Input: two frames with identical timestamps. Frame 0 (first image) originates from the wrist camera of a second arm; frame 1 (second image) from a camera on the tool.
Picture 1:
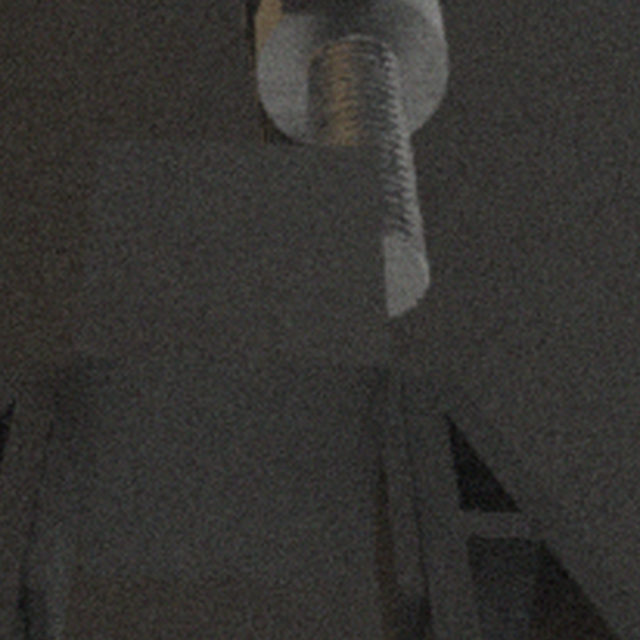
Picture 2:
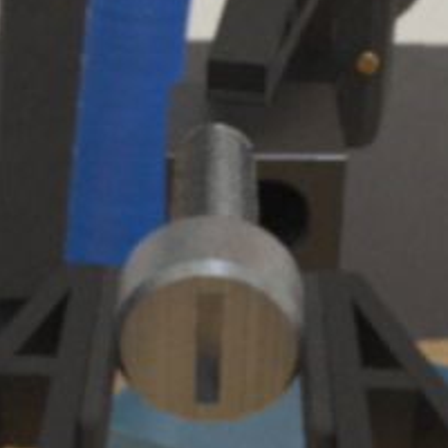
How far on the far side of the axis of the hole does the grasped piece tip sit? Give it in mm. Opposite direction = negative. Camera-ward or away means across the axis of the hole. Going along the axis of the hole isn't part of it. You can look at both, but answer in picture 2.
-12.6

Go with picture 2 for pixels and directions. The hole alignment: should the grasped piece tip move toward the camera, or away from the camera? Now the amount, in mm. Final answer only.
away, 12.6 mm

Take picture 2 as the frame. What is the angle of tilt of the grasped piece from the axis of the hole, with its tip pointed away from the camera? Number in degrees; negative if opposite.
-1.5

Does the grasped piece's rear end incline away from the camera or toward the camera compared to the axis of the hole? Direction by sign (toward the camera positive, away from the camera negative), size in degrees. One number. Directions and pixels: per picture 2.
-1.5

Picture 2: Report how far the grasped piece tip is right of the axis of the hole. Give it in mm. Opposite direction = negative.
-7.3

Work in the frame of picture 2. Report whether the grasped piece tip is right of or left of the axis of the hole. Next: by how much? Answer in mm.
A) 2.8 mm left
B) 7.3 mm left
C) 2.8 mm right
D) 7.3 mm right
B

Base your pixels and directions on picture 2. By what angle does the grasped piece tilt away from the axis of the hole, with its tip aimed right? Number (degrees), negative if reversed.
1.2
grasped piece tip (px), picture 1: (372, 281)
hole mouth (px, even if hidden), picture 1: (258, 239)
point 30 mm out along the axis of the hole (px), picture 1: (261, 68)
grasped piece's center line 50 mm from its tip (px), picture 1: (347, 24)
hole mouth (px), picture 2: (266, 219)
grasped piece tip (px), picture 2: (215, 158)
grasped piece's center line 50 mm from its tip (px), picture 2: (208, 348)
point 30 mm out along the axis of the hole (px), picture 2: (274, 320)
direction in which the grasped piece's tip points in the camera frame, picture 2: [0.05, -0.51, 0.86]
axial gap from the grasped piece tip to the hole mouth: 3.8 mm
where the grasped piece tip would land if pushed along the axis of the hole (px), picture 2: (215, 148)
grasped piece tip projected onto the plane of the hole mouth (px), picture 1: (374, 305)
